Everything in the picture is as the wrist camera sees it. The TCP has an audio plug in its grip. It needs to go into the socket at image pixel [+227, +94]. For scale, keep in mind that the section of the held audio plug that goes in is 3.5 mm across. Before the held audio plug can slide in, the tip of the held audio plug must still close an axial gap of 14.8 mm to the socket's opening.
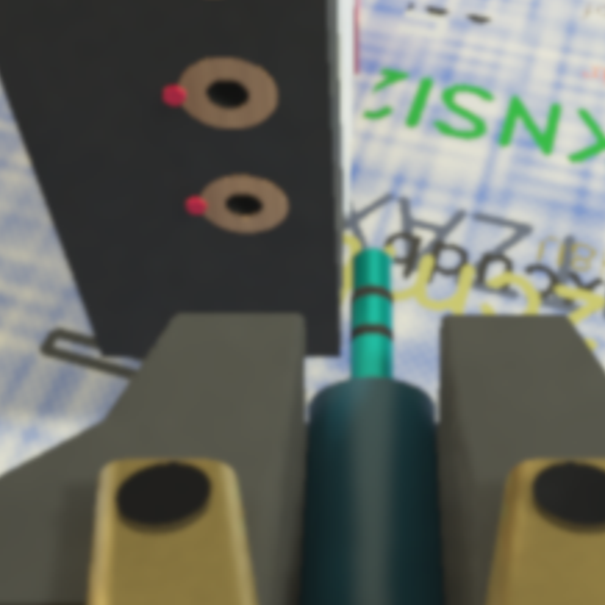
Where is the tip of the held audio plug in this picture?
(371, 255)
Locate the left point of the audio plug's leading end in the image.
(357, 254)
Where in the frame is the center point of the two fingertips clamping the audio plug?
(371, 457)
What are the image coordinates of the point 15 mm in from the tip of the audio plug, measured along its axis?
(371, 421)
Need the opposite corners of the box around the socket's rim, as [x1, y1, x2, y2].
[205, 78, 250, 109]
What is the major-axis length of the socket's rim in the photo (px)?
45
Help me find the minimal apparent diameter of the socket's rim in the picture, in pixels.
31
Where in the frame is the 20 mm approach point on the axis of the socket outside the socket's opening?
(201, 275)
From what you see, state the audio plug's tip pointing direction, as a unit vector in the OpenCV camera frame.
[0.00, -0.71, 0.70]
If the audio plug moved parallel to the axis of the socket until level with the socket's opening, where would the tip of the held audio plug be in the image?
(371, 127)
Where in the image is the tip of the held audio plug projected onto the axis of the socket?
(209, 222)
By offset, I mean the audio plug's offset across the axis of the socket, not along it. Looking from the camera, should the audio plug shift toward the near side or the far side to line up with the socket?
Near side
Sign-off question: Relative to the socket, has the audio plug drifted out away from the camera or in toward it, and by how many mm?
Out away from the camera, 3 mm
